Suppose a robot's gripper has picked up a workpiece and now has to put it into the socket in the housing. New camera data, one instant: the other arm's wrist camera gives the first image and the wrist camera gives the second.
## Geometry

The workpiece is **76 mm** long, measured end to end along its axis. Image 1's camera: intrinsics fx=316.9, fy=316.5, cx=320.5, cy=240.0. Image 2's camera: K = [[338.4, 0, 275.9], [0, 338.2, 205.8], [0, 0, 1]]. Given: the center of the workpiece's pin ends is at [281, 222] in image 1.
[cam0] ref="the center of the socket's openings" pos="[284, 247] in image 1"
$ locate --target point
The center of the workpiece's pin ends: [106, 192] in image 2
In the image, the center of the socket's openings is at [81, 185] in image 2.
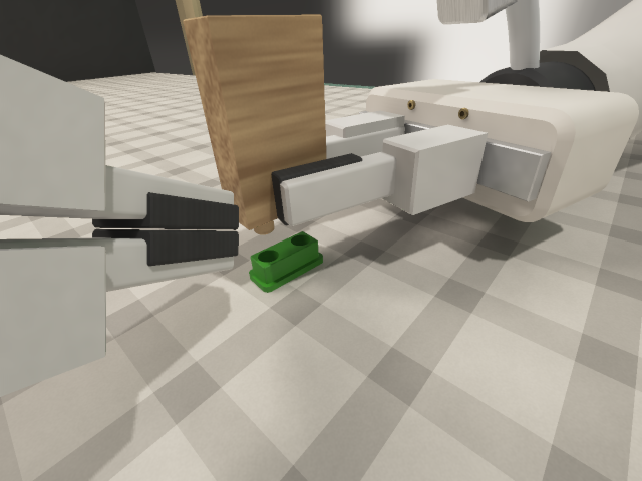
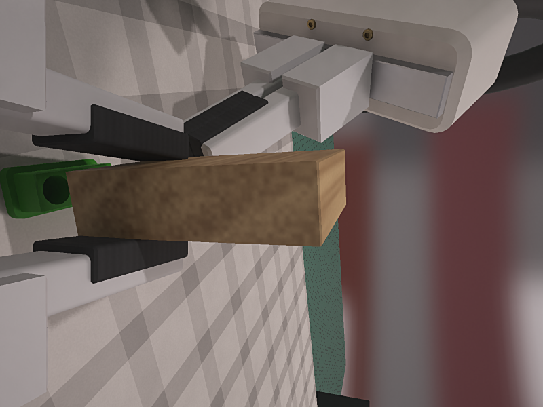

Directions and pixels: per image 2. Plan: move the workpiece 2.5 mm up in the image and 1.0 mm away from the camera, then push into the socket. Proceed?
Yes. It's already straight, so go ahead.
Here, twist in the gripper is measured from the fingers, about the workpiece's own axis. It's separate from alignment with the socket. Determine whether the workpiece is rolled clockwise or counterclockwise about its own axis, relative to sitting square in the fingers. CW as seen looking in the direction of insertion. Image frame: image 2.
Counterclockwise
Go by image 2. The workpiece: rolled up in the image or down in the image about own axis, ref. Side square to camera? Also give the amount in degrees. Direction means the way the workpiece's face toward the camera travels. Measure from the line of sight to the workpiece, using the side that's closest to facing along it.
Down, 9 deg
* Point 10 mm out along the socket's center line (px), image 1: [282, 229]
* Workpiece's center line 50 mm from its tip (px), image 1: [266, 104]
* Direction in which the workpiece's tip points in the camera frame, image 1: [0.04, 0.84, 0.55]
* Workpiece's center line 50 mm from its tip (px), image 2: [243, 189]
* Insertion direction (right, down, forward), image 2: [-0.95, 0.00, 0.32]
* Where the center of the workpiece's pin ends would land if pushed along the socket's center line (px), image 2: [79, 192]
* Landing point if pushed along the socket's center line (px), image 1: [284, 244]
